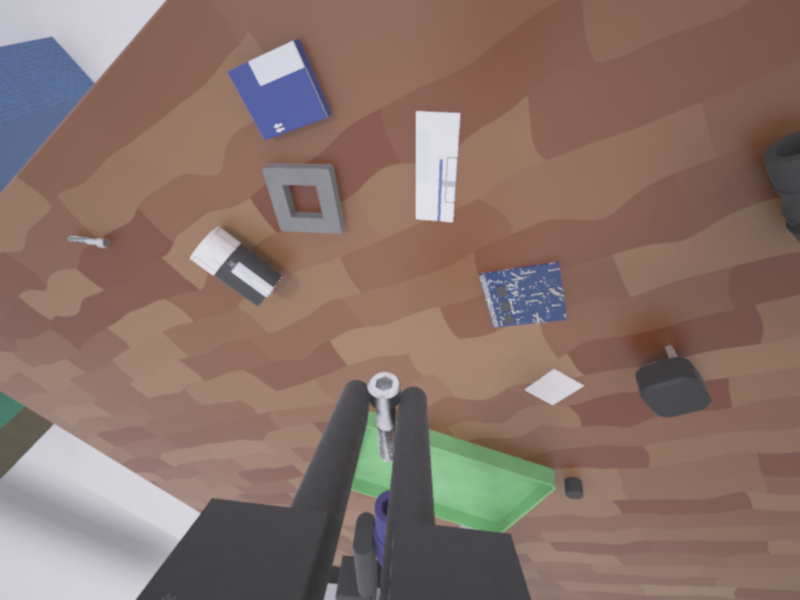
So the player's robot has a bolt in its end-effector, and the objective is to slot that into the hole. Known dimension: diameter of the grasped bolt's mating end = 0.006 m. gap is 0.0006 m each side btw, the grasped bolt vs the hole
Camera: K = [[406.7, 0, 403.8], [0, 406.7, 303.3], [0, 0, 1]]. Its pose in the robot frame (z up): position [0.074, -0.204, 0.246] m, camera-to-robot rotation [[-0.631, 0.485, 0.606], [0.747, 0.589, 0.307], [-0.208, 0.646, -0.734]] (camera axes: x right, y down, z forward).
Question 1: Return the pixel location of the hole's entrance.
(391, 506)

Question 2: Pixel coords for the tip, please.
(388, 453)

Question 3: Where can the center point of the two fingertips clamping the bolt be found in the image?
(383, 409)

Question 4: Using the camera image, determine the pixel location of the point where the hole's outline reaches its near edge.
(391, 515)

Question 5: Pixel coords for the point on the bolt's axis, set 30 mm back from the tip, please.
(385, 398)

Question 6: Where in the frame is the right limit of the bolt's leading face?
(397, 453)

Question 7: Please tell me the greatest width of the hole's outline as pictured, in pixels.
19 px

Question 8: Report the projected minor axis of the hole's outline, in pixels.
18 px

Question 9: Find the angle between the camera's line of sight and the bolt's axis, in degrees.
30°

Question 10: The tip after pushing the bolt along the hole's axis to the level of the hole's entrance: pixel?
(391, 504)

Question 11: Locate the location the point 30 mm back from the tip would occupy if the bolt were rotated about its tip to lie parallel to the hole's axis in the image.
(385, 398)

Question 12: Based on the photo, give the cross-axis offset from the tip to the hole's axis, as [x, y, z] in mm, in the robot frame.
[-0.1, 0.0, 0.6]

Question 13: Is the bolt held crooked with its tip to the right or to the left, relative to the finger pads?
Right

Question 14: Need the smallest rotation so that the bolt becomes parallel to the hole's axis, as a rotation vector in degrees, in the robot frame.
[0, 0, 0]
